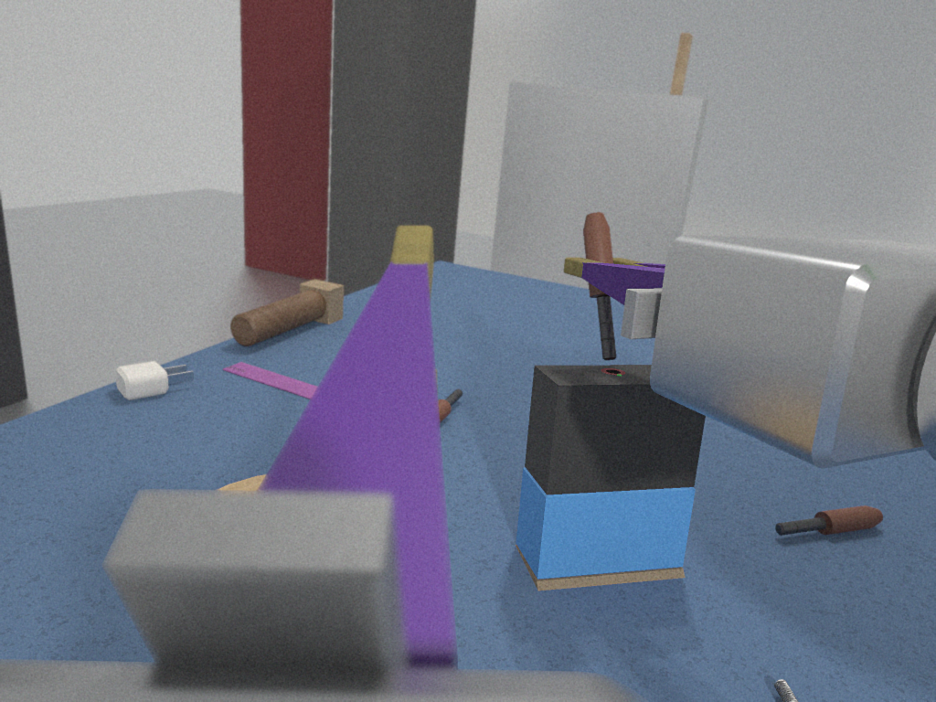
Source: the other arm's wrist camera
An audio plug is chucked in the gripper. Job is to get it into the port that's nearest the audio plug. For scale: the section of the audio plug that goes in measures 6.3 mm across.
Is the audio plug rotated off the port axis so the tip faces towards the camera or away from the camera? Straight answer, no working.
Towards
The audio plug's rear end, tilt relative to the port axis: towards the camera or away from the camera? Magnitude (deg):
17 deg away
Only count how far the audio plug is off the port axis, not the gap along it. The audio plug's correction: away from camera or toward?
Toward the camera.
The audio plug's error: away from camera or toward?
Away from the camera.
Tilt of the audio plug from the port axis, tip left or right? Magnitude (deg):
13 deg right
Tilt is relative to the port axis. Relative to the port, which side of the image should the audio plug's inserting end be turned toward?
Left
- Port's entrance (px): (613,371)
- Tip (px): (609,360)
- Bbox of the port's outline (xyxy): [605, 369, 620, 373]
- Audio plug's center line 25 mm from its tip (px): (604,306)
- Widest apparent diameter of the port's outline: 15 px
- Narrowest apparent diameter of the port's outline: 4 px
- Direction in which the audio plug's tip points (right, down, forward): [0.08, 0.99, -0.09]
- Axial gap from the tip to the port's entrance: 0.0044 m
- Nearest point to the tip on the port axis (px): (614,362)
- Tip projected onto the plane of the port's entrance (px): (608,369)
